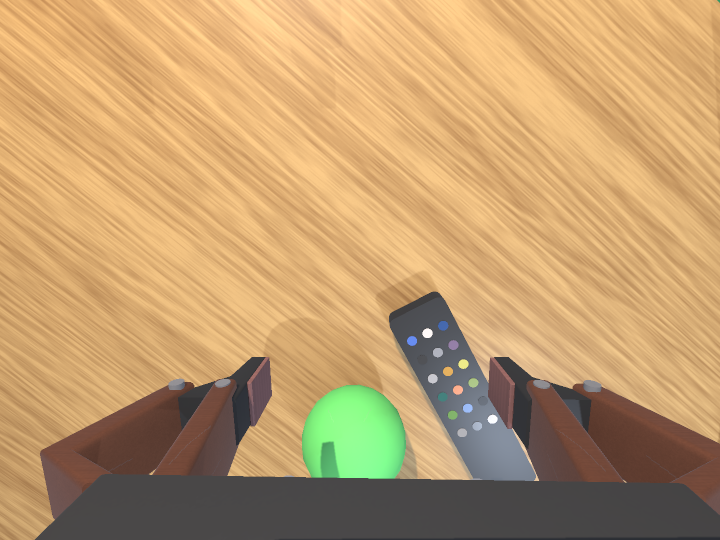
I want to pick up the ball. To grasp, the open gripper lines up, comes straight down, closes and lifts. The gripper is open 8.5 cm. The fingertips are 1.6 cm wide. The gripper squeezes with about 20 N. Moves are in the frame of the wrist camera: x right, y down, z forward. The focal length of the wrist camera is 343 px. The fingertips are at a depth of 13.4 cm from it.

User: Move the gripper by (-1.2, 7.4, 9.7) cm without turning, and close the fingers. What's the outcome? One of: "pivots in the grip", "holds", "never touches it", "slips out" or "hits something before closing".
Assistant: holds

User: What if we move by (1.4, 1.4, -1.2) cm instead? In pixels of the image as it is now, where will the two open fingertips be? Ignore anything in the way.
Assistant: (301, 424) and (540, 426)

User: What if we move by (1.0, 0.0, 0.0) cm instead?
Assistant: (296, 376) and (514, 376)

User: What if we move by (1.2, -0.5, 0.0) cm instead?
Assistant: (301, 362) and (519, 363)

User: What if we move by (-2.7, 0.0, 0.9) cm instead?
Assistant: (213, 369) and (415, 370)
